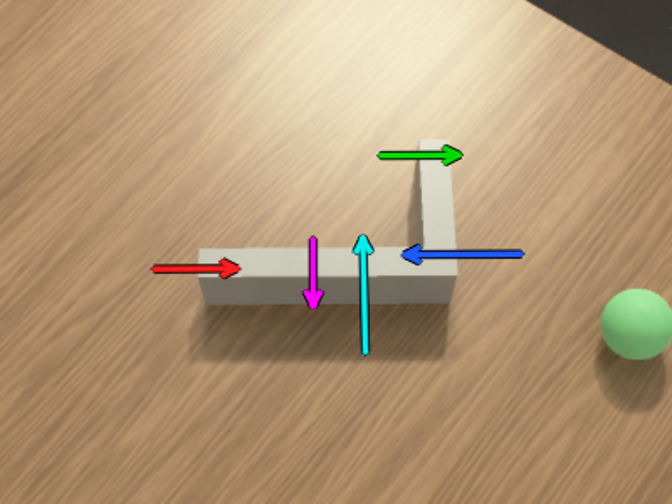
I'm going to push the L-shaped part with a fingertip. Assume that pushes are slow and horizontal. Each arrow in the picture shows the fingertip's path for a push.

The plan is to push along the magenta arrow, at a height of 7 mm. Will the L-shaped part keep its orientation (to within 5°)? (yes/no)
no
